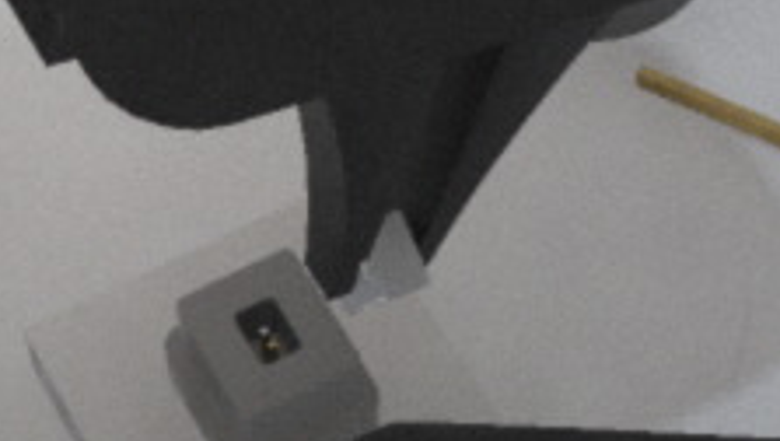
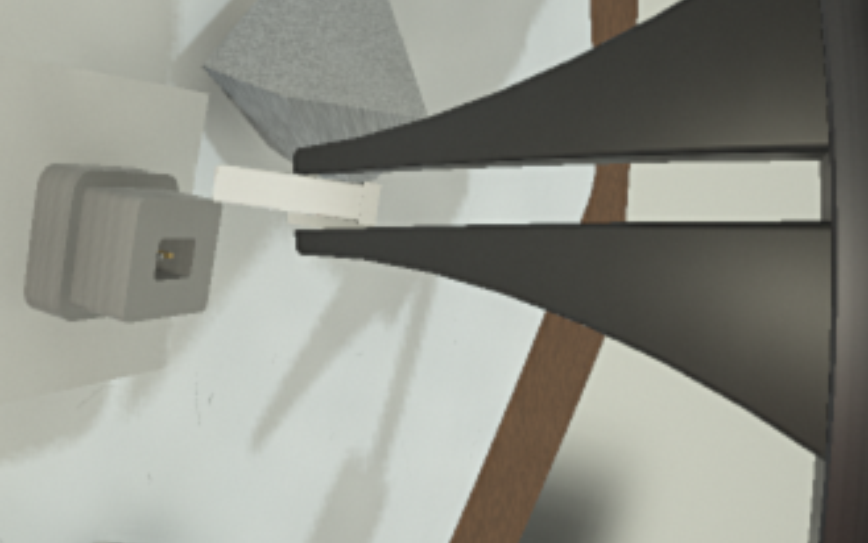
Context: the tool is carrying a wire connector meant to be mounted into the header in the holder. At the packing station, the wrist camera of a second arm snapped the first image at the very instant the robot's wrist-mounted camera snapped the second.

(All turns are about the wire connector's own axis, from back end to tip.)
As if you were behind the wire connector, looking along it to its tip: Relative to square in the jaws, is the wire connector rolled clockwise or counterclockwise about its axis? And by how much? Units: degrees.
3° counterclockwise
